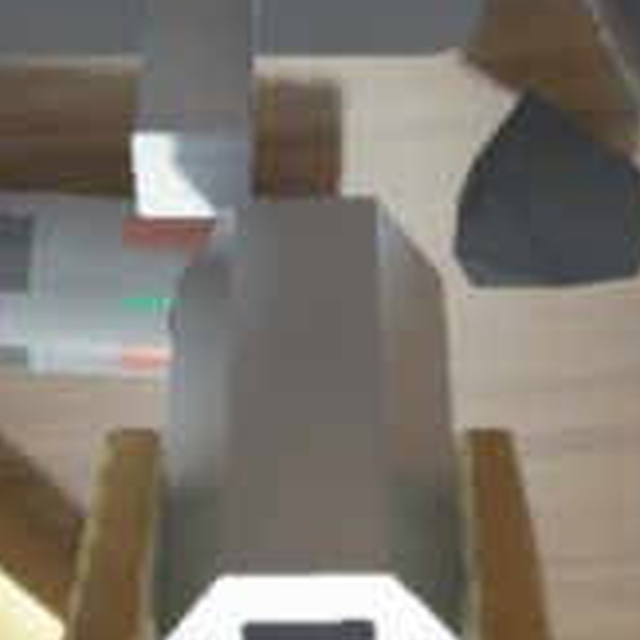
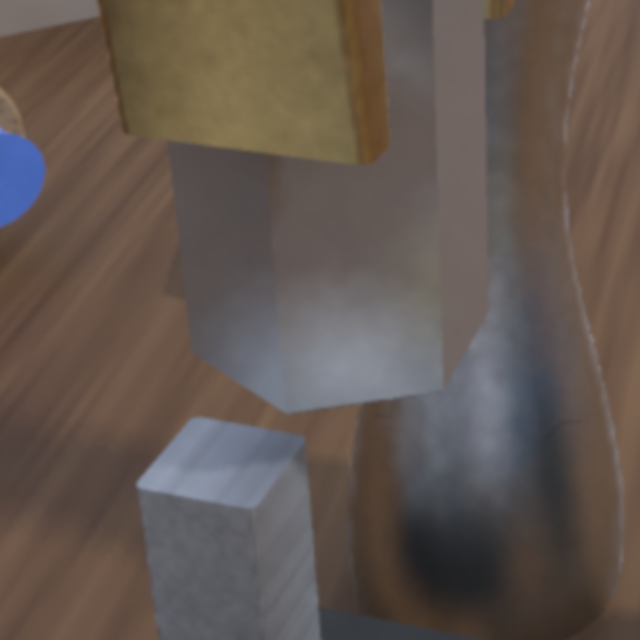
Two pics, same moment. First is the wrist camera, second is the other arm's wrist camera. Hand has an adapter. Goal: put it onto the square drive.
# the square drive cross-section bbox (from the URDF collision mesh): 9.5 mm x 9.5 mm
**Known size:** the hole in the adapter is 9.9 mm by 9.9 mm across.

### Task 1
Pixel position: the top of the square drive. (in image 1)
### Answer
(193, 176)
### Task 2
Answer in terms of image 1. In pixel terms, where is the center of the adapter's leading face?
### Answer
(309, 278)
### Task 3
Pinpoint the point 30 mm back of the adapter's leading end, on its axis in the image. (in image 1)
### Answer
(309, 574)
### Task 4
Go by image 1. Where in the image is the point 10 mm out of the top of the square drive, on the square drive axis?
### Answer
(188, 262)
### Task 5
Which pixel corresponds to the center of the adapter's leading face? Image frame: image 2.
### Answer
(343, 335)
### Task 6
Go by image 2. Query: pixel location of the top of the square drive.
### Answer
(222, 461)
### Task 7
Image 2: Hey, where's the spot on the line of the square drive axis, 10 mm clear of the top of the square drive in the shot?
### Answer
(210, 346)
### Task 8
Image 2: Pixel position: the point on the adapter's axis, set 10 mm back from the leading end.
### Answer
(336, 220)
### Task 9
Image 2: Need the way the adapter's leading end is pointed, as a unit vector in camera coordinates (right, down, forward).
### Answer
[-0.03, 0.87, 0.49]
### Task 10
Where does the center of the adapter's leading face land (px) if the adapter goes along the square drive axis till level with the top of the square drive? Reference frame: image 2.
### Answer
(347, 403)
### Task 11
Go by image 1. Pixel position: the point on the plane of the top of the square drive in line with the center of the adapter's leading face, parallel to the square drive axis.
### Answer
(309, 225)
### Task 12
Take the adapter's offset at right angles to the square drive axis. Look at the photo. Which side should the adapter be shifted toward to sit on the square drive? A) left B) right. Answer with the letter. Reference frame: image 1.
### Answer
A
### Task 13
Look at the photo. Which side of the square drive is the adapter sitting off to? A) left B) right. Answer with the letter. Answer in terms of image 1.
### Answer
B
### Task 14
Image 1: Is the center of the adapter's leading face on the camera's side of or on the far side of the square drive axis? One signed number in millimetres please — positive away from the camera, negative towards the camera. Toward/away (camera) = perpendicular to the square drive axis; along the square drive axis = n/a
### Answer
5
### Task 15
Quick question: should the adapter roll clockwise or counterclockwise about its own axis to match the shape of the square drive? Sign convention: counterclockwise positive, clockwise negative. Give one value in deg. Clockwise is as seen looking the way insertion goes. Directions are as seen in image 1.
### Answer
-2
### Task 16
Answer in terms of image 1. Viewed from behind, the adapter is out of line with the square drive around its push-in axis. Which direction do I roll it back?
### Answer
Clockwise
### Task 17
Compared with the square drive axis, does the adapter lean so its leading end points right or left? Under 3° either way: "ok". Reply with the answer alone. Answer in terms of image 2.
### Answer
ok
